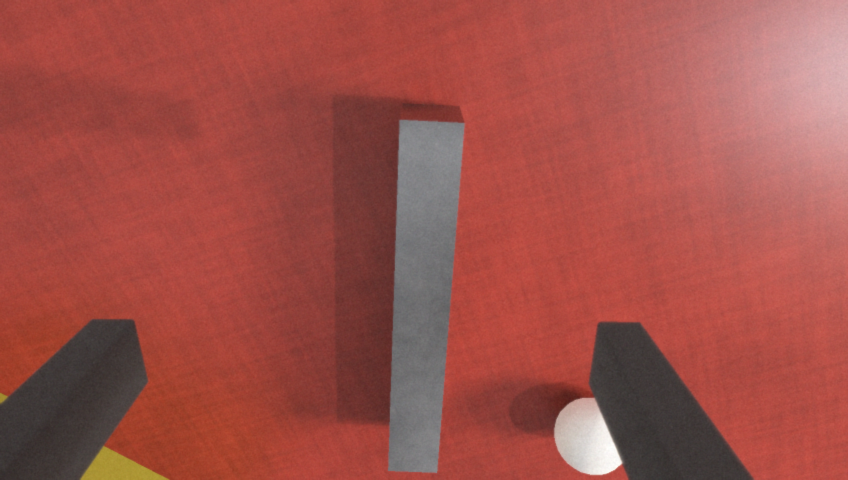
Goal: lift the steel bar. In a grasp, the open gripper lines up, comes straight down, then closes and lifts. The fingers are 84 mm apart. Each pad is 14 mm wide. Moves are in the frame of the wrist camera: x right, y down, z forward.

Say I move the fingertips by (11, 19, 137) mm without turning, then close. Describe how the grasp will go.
It's held firmly, and lifts cleanly.

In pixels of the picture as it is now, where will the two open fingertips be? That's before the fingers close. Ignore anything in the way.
(326, 332) and (524, 334)
